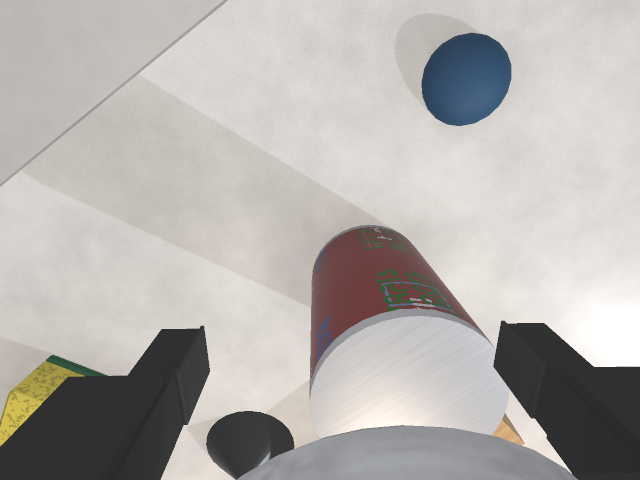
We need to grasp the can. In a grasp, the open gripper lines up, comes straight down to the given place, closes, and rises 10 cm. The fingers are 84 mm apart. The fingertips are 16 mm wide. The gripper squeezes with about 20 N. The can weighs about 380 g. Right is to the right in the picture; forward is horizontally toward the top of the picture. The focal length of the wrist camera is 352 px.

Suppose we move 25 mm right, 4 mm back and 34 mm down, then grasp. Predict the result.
It slips out as the fingers close.

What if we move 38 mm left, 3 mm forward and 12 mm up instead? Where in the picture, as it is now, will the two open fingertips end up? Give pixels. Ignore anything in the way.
[42, 369] and [373, 363]
